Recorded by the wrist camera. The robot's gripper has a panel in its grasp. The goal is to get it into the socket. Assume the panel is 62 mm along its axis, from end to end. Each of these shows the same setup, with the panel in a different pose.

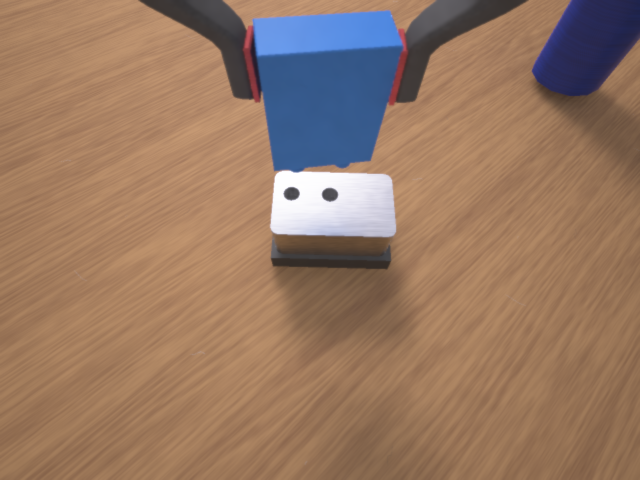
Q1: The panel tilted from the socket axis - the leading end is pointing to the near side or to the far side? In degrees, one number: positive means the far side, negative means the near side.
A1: 2
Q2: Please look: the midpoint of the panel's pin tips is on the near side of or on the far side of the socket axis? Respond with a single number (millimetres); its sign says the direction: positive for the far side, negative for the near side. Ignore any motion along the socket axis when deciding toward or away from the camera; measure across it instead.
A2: -3.8
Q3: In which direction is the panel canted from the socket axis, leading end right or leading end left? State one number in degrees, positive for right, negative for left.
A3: -1
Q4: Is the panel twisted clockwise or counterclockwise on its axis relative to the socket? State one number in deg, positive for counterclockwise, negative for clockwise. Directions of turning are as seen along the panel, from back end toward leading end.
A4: 10

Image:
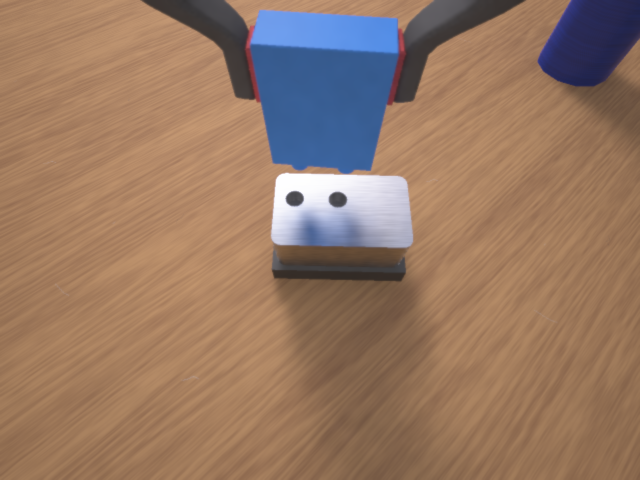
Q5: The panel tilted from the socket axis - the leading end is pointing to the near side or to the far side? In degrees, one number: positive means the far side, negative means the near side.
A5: 0
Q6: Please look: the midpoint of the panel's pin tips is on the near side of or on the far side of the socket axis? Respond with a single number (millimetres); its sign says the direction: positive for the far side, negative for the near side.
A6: 8.6
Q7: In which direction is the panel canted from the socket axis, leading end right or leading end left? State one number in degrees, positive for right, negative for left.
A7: 0
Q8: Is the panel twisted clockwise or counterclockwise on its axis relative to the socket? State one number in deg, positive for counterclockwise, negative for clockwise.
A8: -4

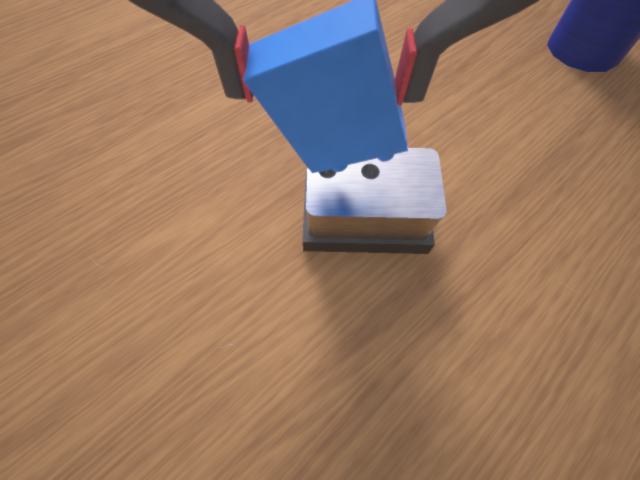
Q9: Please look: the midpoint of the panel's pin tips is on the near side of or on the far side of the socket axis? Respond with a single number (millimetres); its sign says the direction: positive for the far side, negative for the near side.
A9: -2.2
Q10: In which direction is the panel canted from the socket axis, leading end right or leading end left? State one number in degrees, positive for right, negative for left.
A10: 22
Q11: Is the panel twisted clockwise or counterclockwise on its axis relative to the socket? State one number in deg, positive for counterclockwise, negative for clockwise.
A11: 1

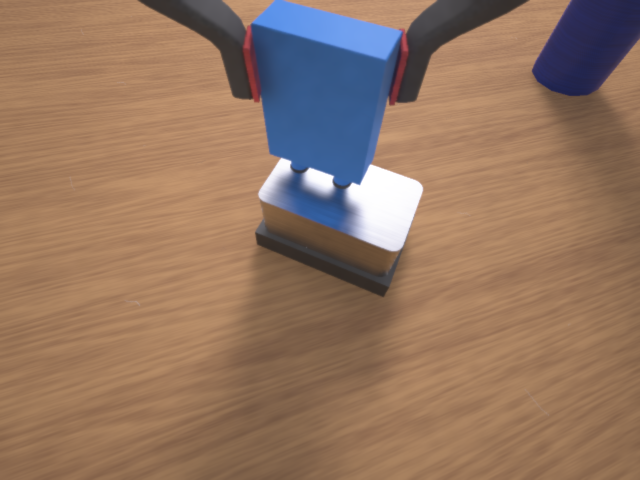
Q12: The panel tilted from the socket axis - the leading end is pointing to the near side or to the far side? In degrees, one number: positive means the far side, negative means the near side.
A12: 0
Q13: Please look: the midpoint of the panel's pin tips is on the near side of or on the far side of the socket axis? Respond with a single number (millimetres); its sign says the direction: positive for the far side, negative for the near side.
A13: -0.1
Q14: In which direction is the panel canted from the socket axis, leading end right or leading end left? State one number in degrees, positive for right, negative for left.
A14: 1
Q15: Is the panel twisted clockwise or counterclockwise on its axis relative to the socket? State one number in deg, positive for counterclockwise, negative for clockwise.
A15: 0

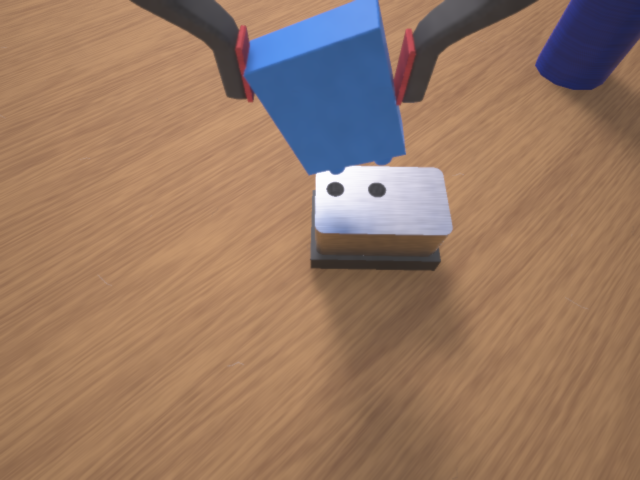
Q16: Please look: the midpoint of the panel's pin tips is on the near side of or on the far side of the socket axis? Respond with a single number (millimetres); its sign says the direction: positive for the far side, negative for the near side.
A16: 0.2
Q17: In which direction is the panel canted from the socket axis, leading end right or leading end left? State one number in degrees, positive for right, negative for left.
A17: 21
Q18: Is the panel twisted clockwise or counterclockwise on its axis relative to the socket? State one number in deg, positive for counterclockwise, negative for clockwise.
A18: 0
